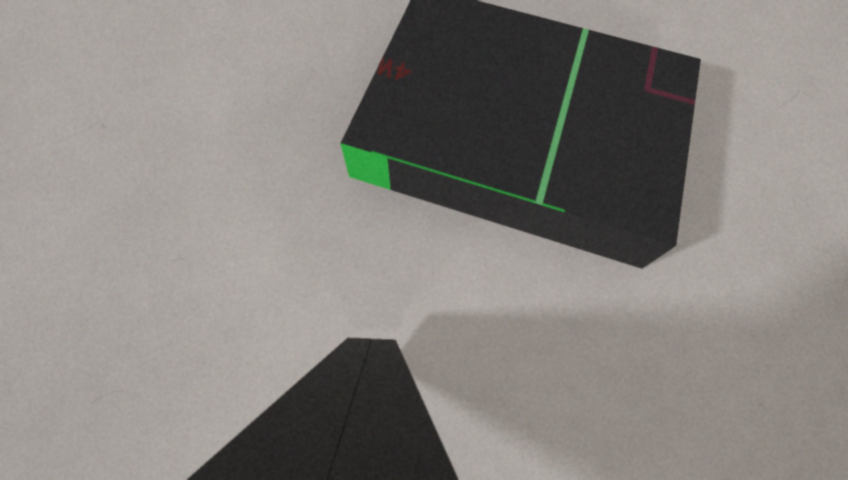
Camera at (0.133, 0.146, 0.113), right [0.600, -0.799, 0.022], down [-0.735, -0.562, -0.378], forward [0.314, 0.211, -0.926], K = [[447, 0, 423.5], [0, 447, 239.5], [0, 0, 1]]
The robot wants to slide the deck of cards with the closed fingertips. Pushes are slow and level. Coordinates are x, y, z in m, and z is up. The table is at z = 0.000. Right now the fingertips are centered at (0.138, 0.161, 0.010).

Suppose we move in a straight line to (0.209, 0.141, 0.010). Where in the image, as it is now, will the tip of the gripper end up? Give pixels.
(601, 187)

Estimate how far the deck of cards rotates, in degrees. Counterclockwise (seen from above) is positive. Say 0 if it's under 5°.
22
